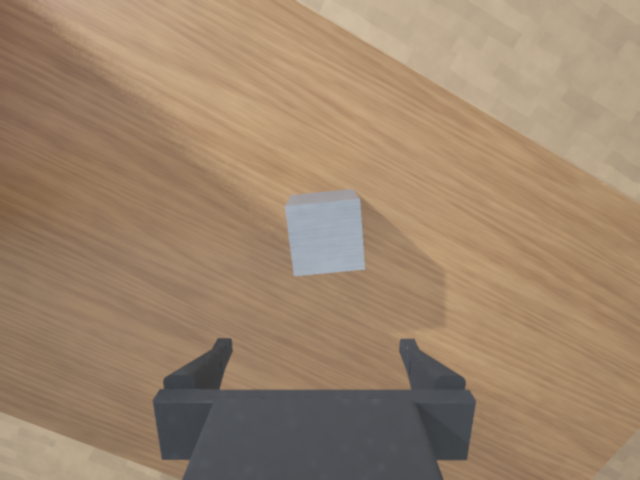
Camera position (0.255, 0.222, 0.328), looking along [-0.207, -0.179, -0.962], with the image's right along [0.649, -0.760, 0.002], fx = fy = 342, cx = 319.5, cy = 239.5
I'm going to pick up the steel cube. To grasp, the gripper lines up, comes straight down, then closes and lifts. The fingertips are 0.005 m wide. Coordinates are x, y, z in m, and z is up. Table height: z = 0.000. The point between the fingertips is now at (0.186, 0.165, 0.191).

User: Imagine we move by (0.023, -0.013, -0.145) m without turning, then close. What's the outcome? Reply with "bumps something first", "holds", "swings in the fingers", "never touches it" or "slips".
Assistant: bumps something first

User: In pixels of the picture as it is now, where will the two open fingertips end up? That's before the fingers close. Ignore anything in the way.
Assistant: (302, 239) and (391, 240)

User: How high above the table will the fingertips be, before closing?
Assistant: 0.046 m

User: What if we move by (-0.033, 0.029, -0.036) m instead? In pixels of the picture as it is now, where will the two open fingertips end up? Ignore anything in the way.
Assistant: (173, 318) and (308, 318)

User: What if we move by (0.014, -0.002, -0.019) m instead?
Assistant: (261, 306) and (412, 307)

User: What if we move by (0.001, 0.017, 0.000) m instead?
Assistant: (203, 320) and (373, 321)

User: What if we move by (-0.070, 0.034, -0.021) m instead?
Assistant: (114, 373) and (254, 373)

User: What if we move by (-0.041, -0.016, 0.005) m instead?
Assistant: (205, 427) and (365, 427)

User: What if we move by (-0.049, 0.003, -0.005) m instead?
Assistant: (171, 400) and (324, 401)

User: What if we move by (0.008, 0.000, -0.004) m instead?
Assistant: (244, 329) and (408, 329)

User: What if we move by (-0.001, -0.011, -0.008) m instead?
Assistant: (252, 349) and (409, 349)
